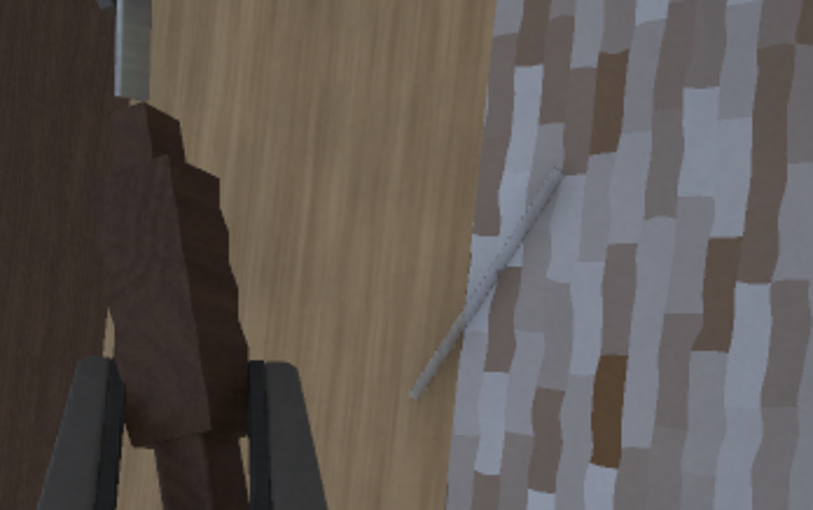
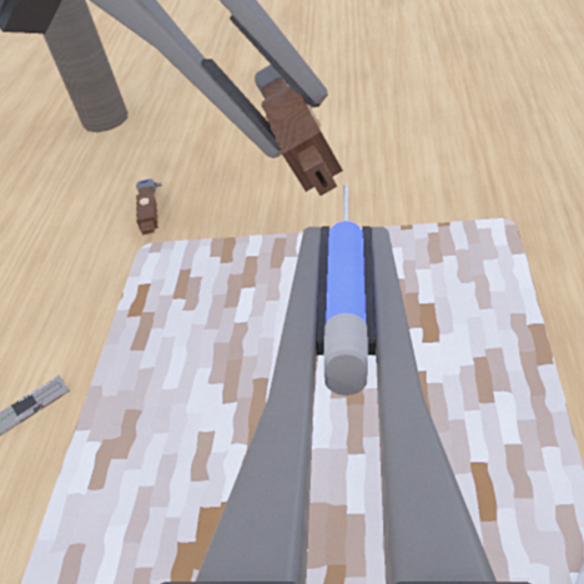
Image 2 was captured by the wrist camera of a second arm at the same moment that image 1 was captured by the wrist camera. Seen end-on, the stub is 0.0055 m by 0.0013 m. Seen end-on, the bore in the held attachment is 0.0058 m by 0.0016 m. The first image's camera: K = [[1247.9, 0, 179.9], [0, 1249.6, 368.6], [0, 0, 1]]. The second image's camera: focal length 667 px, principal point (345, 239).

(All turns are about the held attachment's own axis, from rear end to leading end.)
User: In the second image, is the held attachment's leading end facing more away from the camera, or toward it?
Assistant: toward
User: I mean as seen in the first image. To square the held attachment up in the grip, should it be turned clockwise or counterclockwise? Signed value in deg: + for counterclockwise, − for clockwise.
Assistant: -29.0
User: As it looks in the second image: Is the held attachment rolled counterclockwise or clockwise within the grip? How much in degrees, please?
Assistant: 29.0° clockwise
